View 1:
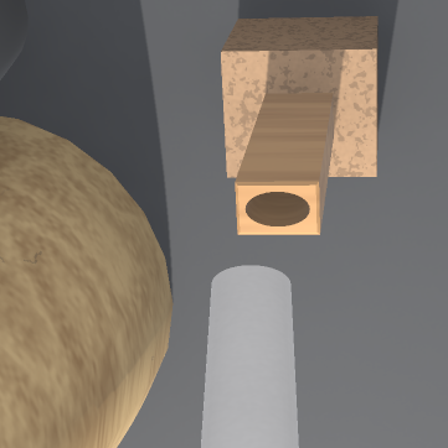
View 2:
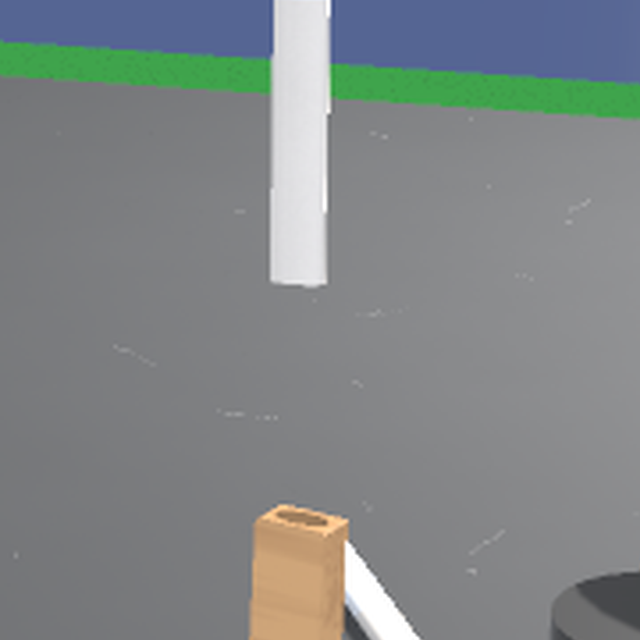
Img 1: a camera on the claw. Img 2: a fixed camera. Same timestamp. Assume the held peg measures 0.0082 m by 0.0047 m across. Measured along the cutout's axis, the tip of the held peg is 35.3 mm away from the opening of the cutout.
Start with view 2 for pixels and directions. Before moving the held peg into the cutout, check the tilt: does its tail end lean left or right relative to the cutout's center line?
left

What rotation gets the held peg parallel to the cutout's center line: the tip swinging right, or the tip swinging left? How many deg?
left, 2 deg

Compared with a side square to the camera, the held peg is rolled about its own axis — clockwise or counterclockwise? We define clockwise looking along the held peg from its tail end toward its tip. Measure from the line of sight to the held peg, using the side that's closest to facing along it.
clockwise

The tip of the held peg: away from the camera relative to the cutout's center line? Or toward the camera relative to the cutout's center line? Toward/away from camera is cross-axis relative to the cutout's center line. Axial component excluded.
toward

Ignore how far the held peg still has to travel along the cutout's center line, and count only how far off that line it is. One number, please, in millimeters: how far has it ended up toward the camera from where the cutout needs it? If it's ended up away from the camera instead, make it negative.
+4 mm

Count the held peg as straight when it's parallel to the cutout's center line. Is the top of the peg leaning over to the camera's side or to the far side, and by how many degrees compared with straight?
To the far side, 7 degrees.

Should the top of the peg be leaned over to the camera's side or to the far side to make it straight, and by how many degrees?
To the camera's side, 7 degrees.

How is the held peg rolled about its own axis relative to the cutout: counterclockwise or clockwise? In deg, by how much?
clockwise, 3 deg
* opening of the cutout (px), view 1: (277, 209)
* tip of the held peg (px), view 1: (251, 284)
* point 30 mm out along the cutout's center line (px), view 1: (255, 303)
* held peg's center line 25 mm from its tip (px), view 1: (250, 423)
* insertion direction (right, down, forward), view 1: [0.09, -0.40, 0.91]
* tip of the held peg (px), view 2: (297, 282)
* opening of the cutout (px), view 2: (302, 518)
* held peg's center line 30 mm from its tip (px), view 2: (300, 56)
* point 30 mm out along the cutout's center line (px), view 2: (313, 312)
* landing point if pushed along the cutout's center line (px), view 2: (284, 527)
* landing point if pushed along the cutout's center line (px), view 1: (278, 176)
